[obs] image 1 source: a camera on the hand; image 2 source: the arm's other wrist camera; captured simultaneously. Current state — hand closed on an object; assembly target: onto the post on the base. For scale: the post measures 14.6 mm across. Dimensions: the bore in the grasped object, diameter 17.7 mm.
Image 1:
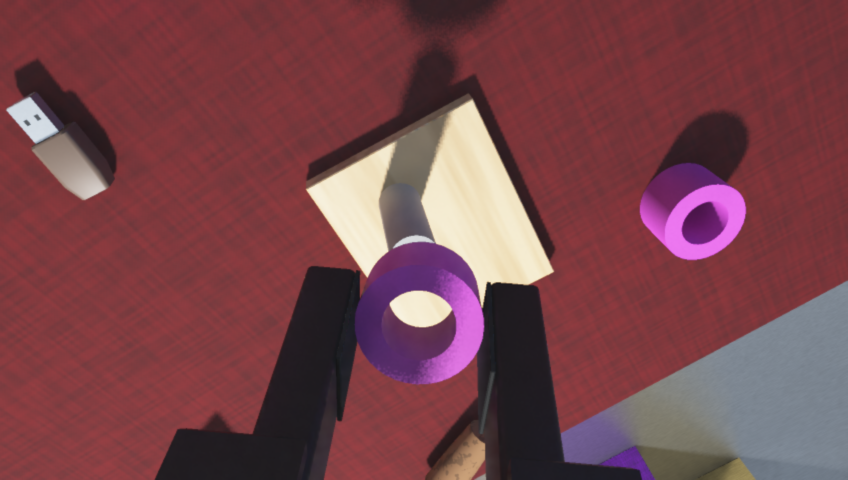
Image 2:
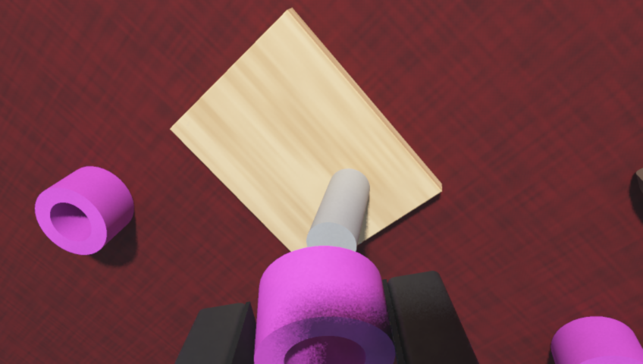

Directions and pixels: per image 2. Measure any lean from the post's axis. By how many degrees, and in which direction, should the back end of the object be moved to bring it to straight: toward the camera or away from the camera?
7°, toward the camera
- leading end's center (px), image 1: [421, 296]
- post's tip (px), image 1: [414, 257]
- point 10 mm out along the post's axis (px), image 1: [419, 275]
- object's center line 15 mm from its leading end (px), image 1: [419, 318]
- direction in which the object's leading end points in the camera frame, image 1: [0.03, -0.27, 0.96]
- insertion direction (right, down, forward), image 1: [-0.16, -0.49, 0.85]
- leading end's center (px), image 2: [320, 288]
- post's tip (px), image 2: [331, 244]
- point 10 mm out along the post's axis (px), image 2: [324, 264]
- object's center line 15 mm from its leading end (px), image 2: [323, 341]
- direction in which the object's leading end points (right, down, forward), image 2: [-0.05, -0.61, 0.79]
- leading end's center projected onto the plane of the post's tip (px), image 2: [334, 243]
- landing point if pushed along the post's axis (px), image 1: [411, 257]
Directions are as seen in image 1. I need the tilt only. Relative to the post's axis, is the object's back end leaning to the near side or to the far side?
near side
